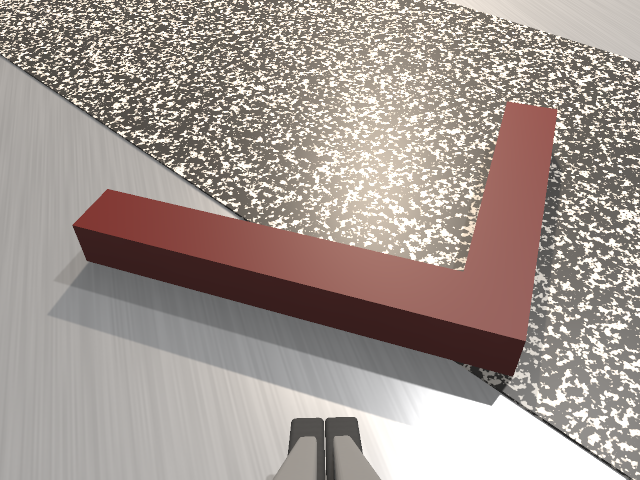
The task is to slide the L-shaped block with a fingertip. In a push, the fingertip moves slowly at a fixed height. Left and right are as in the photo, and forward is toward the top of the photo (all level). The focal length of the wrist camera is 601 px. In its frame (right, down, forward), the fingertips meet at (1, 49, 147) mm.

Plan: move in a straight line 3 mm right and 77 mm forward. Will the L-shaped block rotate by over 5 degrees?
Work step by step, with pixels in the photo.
The push goes from (324, 439) to (331, 227).
In the photo, it goes mostly up.
The center of mass is at (388, 239).
The push's line passes left of the center of mass.
Pushing up, left of the center of mass, turns it clockwise.
Answer: Yes.

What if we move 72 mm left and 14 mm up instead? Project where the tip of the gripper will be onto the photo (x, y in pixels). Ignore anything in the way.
(9, 412)
